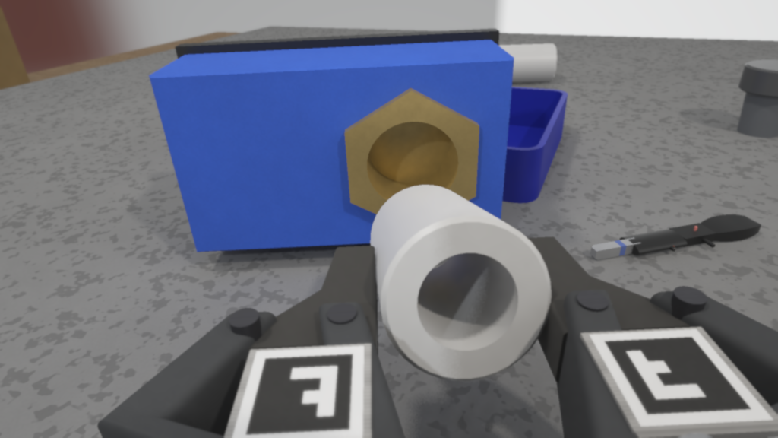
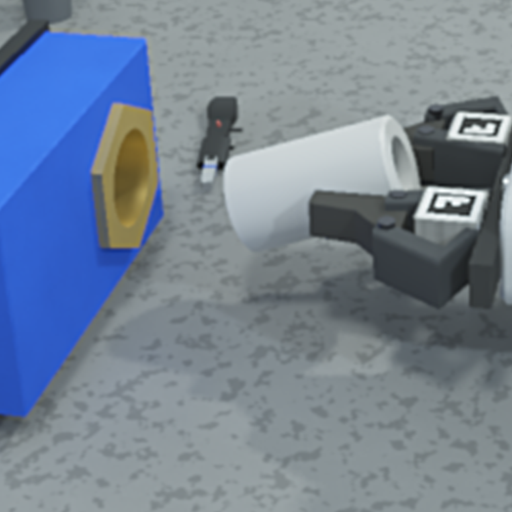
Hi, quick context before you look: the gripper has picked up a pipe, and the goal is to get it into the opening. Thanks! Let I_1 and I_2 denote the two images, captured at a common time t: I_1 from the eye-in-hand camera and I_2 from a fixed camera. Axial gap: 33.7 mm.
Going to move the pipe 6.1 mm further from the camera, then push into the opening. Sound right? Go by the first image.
Not yet. That move goes the wrong way. Tilt the pipe's back end 5.9° to the left and 18.3° further from the camera, pivoting on its tip. Move the pipe 6.1 mm nearer to the camera. Then push it straight in.
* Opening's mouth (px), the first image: (412, 166)
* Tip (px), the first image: (425, 239)
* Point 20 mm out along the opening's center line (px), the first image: (418, 194)
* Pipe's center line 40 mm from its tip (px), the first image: (457, 287)
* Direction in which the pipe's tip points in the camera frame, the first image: [-0.06, -0.17, 0.98]
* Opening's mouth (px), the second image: (131, 177)
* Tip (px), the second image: (246, 204)
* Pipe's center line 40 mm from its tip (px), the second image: (375, 171)
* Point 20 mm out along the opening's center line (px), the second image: (198, 182)
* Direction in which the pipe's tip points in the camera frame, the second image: [-0.93, 0.25, 0.27]
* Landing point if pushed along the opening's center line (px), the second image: (134, 195)
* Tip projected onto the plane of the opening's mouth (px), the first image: (414, 183)
